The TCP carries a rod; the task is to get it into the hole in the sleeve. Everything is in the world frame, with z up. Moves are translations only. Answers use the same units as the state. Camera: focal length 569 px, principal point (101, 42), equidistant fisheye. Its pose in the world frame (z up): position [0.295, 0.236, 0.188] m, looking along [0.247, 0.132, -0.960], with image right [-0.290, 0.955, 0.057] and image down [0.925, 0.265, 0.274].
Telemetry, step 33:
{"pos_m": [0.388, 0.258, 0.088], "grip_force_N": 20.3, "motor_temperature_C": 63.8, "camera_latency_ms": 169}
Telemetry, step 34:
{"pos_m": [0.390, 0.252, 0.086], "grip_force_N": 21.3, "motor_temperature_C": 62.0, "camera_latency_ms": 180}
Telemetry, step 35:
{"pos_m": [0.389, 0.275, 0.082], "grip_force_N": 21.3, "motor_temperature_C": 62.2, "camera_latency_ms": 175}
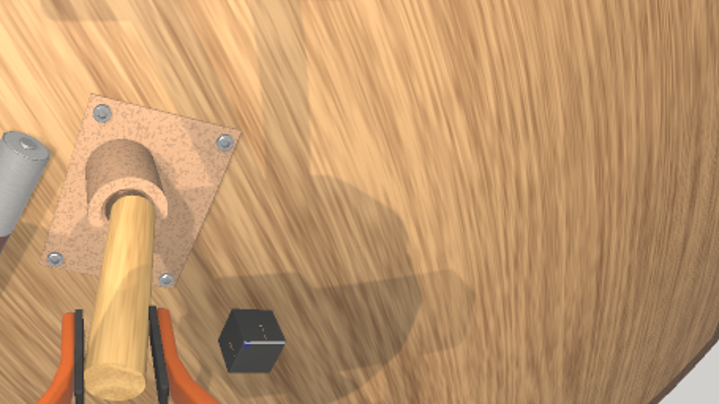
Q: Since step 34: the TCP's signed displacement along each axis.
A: [-0.001, 0.023, -0.004]
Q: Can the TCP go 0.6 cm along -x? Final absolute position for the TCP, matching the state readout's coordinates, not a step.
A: [0.383, 0.275, 0.082]
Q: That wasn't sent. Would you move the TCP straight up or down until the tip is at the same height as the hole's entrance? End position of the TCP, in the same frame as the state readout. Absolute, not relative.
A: [0.389, 0.275, 0.079]
